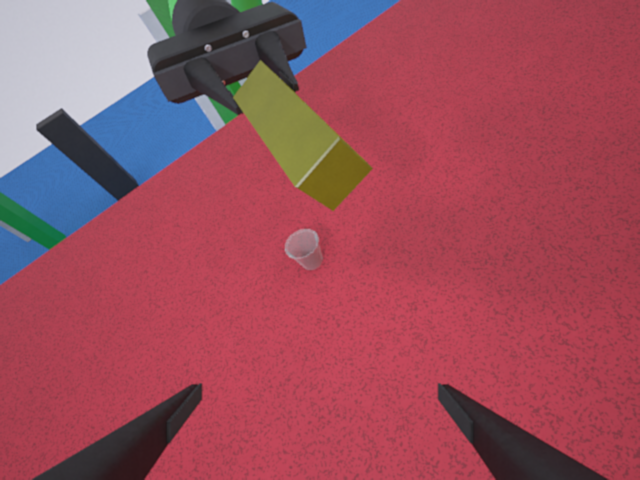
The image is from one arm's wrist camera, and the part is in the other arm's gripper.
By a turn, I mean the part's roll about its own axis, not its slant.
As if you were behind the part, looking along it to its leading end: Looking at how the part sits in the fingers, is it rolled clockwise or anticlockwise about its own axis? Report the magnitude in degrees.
clockwise, 31 degrees
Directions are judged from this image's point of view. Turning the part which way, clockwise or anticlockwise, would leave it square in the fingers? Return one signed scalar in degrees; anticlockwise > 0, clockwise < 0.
-31
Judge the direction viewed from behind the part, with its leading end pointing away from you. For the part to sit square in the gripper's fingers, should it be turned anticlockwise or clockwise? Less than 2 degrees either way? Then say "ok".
anticlockwise
